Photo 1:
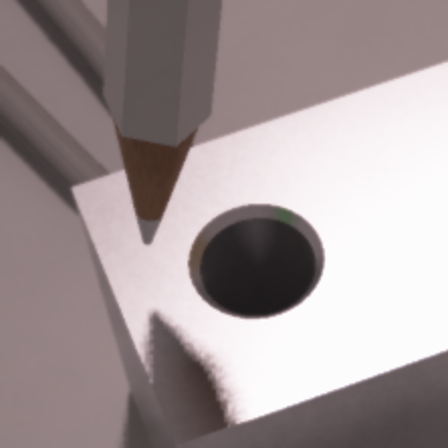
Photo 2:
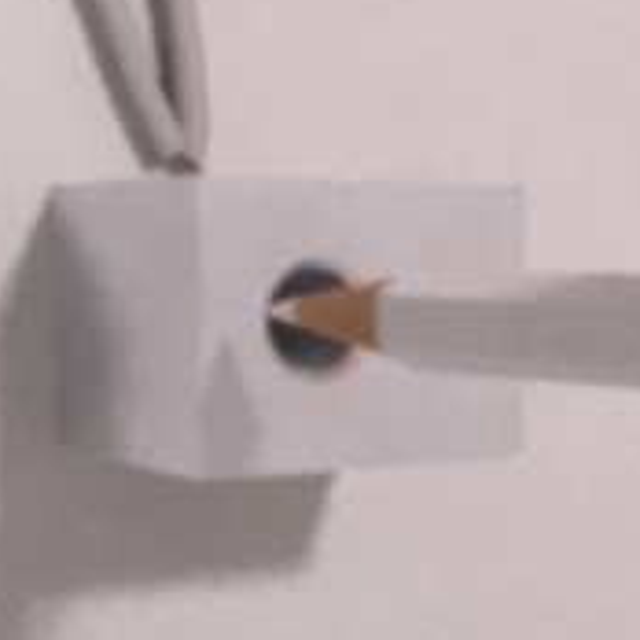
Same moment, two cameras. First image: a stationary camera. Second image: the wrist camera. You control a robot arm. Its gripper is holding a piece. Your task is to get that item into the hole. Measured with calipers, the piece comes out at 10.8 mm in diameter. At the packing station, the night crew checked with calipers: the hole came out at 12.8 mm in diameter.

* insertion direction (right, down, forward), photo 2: [-0.58, -0.06, 0.81]
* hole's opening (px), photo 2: x=319, y=319
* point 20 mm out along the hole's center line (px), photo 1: x=236, y=158
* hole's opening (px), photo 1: x=256, y=260
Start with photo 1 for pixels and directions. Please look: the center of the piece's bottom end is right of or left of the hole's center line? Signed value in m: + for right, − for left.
-0.011
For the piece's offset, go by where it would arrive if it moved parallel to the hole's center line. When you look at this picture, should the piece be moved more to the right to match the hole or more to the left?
right
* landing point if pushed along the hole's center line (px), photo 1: x=157, y=281
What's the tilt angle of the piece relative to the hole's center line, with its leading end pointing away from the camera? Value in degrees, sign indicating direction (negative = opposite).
-1
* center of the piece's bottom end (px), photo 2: x=271, y=310
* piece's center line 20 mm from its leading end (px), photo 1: x=155, y=125
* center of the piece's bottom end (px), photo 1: x=147, y=240
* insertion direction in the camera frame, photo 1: [-0.04, 0.44, 0.89]
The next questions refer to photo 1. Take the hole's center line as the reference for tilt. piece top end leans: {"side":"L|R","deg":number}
{"side":"R","deg":11}
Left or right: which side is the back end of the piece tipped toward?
Right
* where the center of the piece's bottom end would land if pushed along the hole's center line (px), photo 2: x=238, y=308
